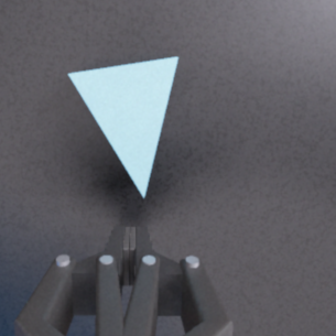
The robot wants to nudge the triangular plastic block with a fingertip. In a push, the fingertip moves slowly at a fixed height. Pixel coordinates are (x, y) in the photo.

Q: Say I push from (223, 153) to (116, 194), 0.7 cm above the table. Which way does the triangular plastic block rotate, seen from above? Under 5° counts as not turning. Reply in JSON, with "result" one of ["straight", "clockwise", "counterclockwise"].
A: {"result": "clockwise"}
